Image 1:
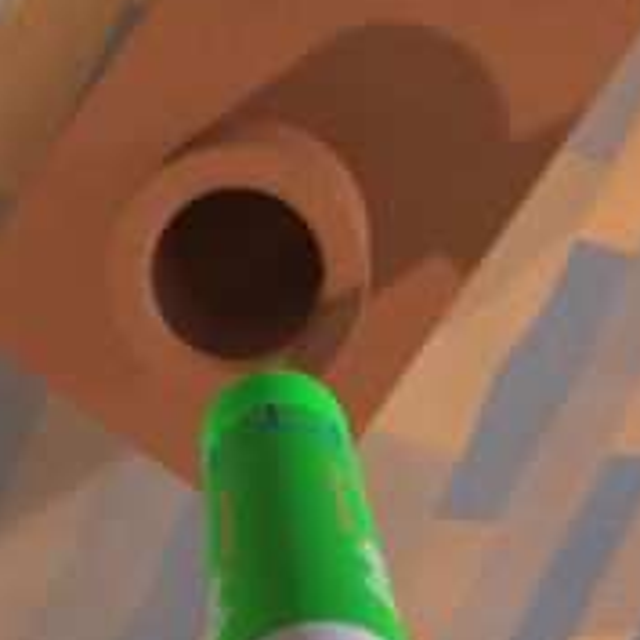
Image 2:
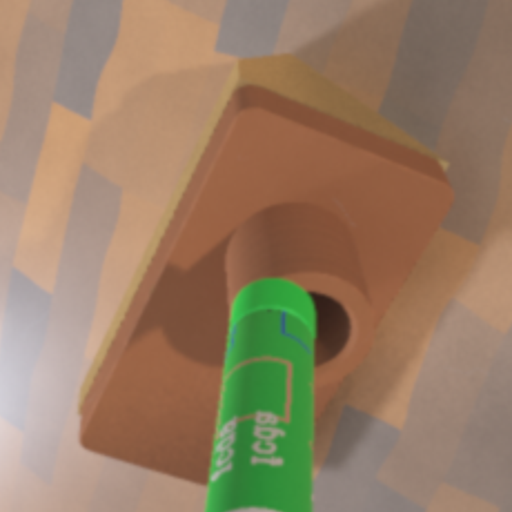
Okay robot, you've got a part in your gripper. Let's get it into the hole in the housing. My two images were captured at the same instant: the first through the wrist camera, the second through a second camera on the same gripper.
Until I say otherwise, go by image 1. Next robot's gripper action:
Swing the part's tail end 6 degrees to the left and 5 degrees toward the top of the picture, pivoting on its leading end. Shift the part 4 mm to the left and 13 mm toward the top of the picture. Then slide it straight in.
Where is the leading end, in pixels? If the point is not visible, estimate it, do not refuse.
x=274, y=436
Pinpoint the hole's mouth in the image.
x=236, y=275
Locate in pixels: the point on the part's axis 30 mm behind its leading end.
x=294, y=566
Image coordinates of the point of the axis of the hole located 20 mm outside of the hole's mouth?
x=221, y=316
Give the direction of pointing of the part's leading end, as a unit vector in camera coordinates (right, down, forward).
[-0.10, -0.11, 0.99]
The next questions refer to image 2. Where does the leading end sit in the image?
x=273, y=310
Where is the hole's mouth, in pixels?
x=304, y=334
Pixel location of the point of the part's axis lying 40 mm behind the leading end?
x=262, y=469
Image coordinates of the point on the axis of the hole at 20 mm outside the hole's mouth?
x=316, y=408
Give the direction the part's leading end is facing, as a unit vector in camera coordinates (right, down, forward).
[0.07, -0.44, 0.90]
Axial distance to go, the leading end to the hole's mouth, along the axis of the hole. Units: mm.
10 mm
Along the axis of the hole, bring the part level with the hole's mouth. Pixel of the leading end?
x=269, y=277
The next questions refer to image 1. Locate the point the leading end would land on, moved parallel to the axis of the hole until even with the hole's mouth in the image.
x=278, y=411
